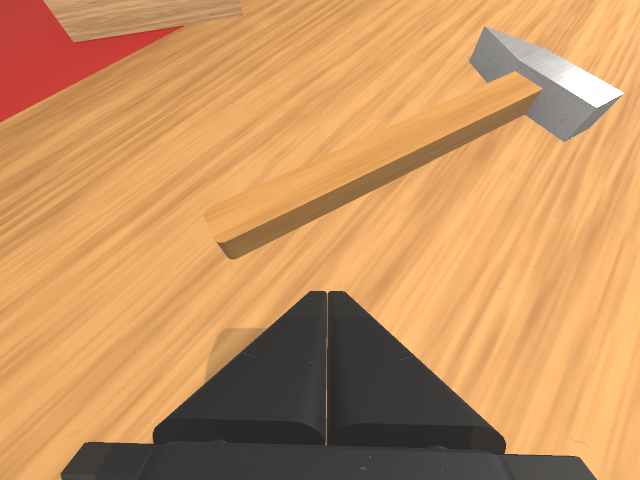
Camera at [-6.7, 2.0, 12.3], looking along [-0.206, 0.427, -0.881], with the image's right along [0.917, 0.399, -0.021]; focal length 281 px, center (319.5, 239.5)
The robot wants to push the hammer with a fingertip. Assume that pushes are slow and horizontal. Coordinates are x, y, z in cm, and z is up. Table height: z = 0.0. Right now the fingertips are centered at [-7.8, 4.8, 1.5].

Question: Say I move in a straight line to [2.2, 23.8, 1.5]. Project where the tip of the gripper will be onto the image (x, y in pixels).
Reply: [603, 82]

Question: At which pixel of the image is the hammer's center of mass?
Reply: [522, 93]

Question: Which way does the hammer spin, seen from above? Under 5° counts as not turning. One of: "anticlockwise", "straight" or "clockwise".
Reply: anticlockwise
